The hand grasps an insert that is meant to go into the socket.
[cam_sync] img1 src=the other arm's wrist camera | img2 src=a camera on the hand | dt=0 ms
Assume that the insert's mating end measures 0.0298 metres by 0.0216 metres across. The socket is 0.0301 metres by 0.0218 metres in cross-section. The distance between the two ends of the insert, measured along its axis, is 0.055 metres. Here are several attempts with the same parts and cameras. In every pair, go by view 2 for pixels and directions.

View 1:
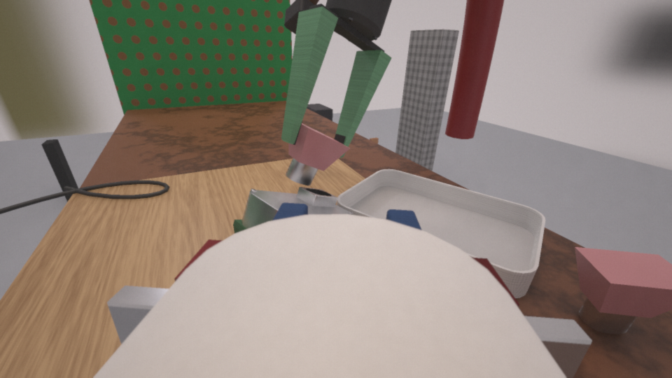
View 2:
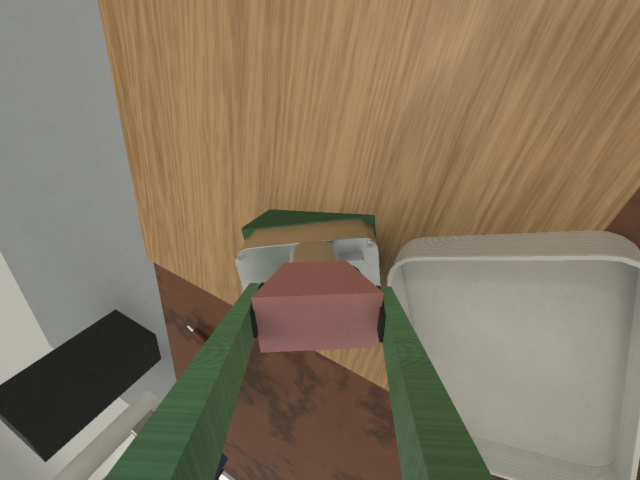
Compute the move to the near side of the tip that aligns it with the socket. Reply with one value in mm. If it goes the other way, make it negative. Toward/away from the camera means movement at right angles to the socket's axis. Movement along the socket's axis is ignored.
-19.7
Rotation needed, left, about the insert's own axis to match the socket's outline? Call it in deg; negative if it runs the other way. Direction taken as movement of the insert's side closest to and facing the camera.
8
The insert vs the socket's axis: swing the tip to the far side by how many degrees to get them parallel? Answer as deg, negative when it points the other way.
7
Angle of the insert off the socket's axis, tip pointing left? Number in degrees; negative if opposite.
6
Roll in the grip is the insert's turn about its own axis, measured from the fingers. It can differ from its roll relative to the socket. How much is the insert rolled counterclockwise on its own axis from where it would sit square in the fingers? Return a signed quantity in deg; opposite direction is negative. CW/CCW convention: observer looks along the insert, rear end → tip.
0
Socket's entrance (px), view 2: [338, 279]
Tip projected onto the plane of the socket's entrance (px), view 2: [314, 251]

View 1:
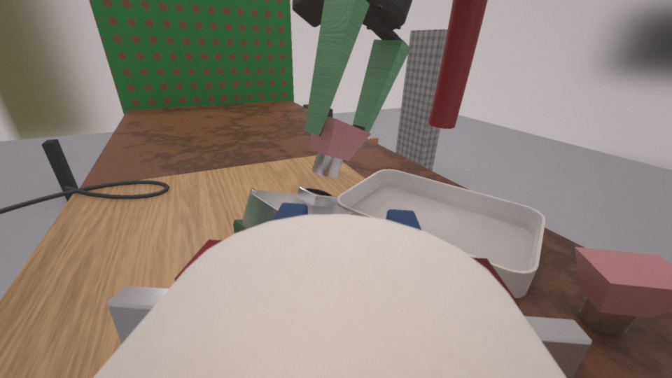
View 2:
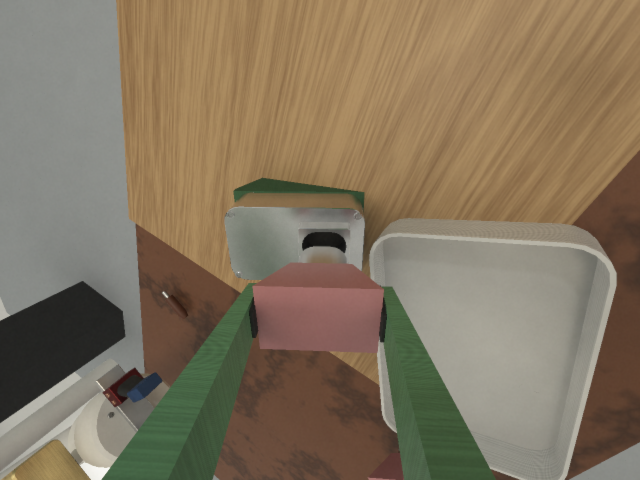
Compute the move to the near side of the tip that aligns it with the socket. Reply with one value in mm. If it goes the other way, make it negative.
0.0
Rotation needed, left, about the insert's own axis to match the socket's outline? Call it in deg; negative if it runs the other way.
0
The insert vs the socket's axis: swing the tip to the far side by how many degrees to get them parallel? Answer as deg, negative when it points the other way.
0
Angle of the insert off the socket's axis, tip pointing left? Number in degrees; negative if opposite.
0
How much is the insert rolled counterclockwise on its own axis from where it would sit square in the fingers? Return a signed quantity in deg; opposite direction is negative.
0
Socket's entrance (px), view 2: [324, 246]
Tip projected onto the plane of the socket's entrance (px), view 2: [324, 246]

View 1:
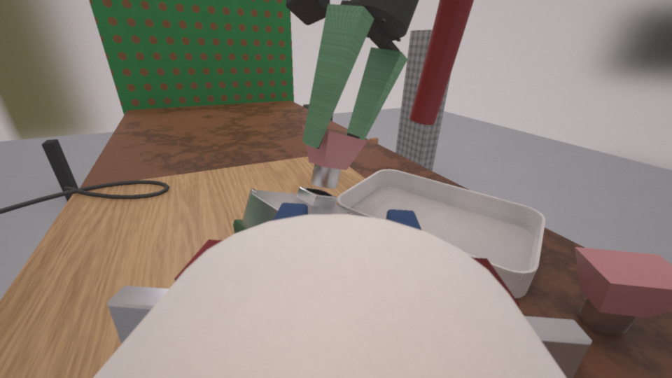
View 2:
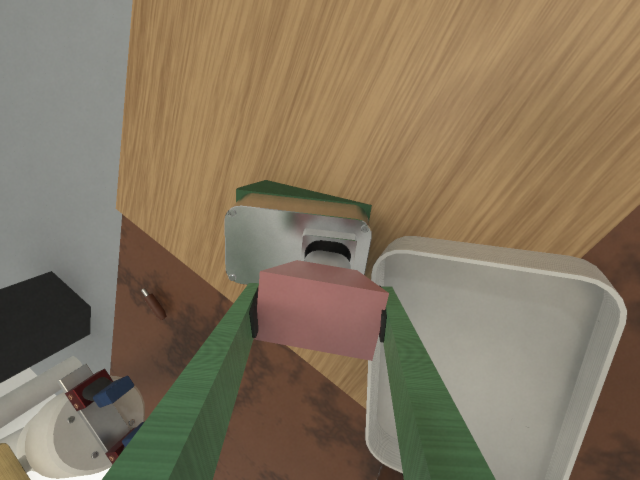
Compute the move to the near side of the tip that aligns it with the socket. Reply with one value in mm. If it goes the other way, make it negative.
3.0
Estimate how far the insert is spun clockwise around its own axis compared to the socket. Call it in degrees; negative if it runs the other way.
2
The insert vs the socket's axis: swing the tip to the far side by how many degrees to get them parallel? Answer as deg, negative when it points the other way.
-3
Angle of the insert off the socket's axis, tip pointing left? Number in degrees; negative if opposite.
-3
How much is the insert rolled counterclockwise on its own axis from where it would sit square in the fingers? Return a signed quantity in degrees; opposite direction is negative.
-8
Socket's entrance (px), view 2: [327, 256]
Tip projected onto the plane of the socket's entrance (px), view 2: [327, 260]
